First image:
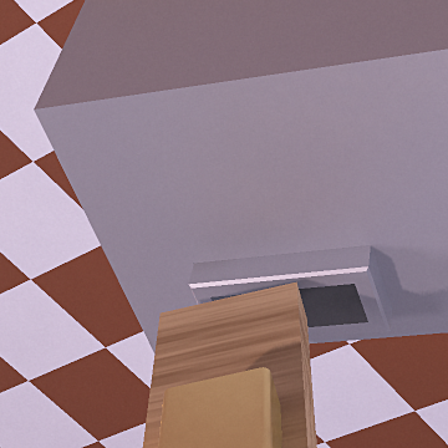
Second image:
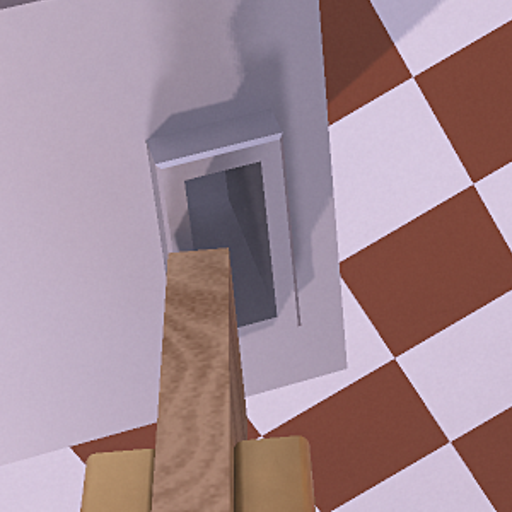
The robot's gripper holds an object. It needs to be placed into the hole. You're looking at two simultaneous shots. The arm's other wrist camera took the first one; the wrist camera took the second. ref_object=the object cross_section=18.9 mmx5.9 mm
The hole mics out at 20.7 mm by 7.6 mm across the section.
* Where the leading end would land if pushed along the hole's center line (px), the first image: (238, 292)
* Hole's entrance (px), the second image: (232, 251)
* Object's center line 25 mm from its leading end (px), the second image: (205, 501)
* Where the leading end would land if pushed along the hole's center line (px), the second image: (198, 306)
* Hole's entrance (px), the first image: (288, 309)

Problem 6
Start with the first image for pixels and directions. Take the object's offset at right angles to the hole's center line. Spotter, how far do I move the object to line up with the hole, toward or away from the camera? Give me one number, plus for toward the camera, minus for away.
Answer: -1.3 mm

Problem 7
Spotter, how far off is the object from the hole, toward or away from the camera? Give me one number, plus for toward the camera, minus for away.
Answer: +1.3 mm
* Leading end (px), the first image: (233, 315)
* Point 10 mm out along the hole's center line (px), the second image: (260, 321)
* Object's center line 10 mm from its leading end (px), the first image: (232, 359)
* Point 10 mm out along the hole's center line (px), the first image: (279, 369)
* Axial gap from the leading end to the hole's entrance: 4.0 mm

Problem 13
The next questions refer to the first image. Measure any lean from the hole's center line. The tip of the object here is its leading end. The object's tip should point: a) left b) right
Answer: b

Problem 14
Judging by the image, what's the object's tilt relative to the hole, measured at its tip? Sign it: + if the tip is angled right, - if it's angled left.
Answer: -6°
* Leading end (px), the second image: (208, 334)
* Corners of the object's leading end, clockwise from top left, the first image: (160, 312), (296, 281), (307, 318), (171, 349)

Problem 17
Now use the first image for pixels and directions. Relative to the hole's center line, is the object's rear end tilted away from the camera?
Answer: No

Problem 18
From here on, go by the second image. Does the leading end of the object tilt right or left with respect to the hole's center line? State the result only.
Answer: Right
